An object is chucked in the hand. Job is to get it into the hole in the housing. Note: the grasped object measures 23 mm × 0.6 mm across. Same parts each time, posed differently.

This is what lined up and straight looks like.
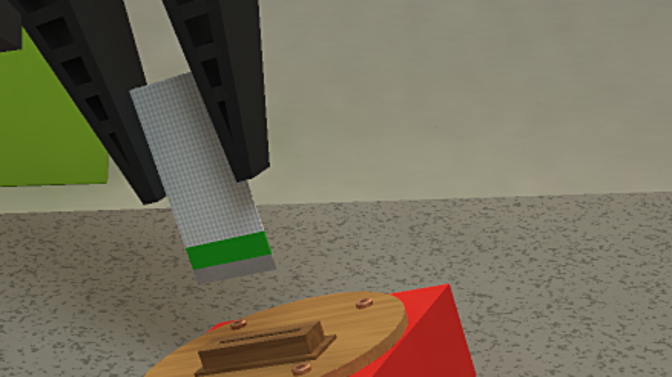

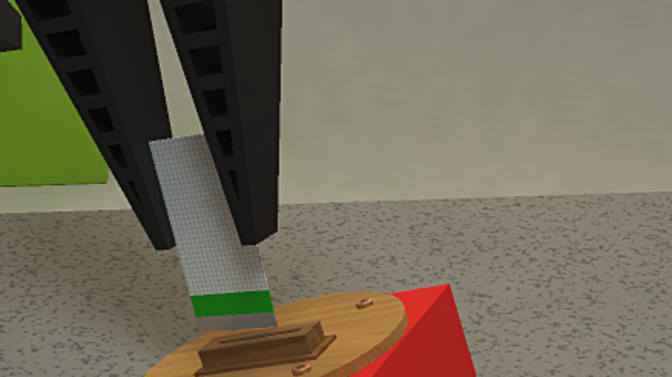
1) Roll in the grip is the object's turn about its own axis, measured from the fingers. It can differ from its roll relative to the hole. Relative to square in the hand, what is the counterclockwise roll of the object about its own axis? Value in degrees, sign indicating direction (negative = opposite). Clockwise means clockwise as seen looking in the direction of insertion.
7

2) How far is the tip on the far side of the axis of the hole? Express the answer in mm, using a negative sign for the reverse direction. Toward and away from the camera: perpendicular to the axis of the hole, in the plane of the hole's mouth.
6.0

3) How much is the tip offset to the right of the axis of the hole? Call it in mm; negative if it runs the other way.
-4.1
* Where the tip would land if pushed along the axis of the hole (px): [240, 335]
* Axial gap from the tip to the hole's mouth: 1.9 mm

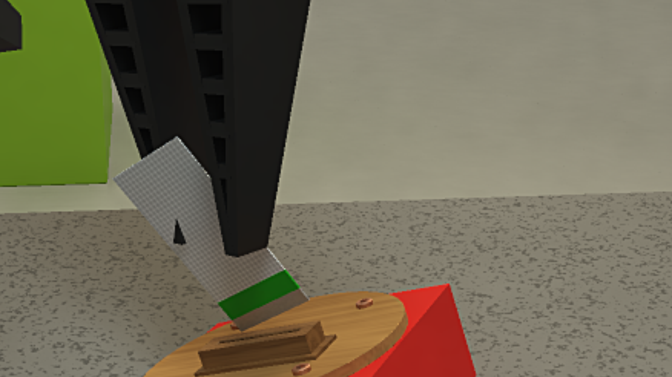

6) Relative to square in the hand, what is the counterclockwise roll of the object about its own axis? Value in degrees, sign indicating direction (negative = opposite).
24

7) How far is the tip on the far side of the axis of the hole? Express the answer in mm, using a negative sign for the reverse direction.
-2.5

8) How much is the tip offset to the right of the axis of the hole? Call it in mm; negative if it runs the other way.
5.7
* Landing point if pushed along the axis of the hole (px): [280, 331]
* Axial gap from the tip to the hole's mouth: 4.2 mm

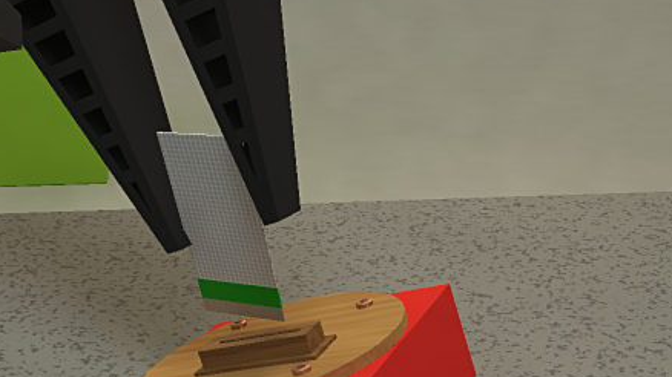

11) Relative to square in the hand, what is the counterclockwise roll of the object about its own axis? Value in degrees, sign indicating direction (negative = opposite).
-3

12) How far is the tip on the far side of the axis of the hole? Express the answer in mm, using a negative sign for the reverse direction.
1.6

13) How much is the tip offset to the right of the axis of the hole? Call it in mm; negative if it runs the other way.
-1.3
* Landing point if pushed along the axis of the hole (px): [252, 336]
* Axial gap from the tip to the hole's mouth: 5.8 mm

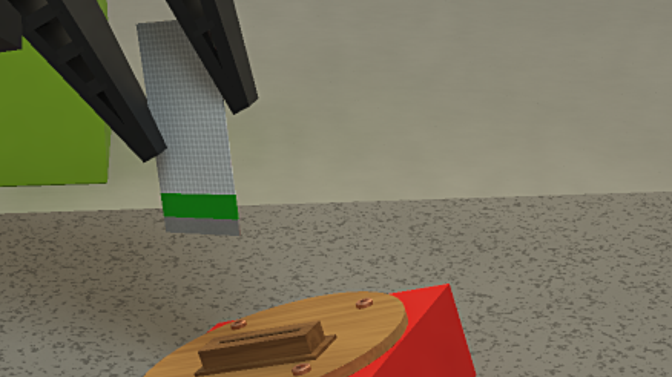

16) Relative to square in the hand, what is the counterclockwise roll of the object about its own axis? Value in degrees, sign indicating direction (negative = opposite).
-22

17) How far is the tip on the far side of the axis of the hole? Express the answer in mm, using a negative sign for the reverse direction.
-1.1

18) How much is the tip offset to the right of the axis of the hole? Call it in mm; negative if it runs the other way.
-4.4
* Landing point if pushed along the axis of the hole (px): [241, 343]
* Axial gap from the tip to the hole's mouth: 29.4 mm

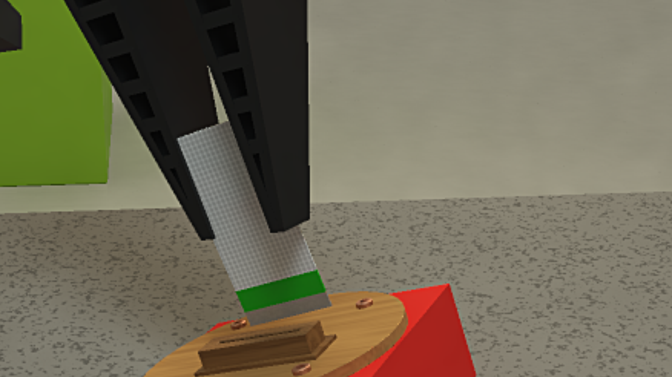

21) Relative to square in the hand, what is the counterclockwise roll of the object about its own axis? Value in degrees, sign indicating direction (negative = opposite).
19

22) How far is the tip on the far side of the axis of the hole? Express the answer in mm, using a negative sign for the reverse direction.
-2.7

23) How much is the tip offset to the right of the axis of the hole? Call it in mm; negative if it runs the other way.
9.5
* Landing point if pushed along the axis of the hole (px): [294, 326]
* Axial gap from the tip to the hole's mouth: 2.9 mm

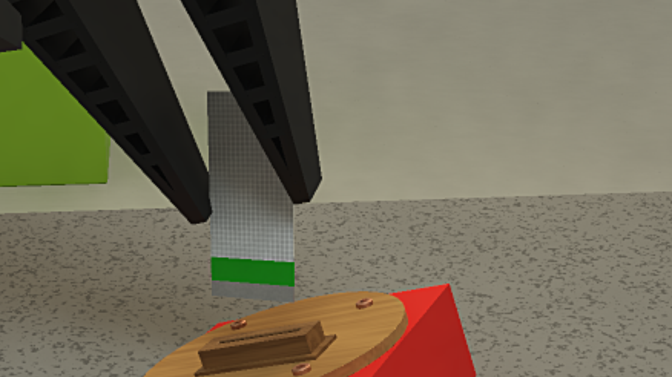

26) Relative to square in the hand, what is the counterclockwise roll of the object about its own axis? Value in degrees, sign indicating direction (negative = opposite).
1

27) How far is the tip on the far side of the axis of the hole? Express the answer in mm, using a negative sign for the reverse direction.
0.2

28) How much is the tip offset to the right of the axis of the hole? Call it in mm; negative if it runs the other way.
1.9
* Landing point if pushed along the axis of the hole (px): [264, 333]
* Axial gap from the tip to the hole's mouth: 9.5 mm

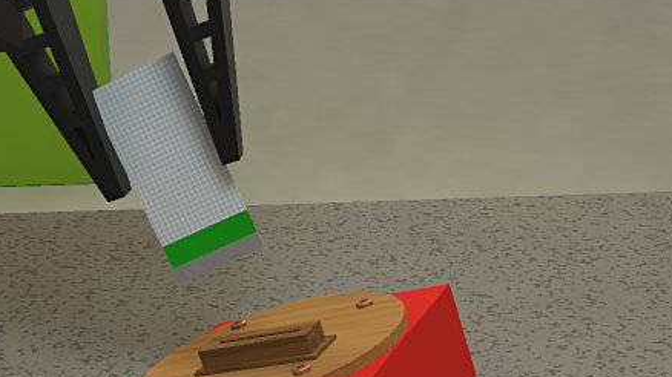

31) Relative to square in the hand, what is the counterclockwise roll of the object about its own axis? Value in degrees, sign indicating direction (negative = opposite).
0

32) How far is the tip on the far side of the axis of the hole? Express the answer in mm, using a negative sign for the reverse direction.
-1.7

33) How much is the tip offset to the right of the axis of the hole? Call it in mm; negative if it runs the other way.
-2.6
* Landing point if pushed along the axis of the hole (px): [248, 341]
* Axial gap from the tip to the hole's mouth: 20.7 mm
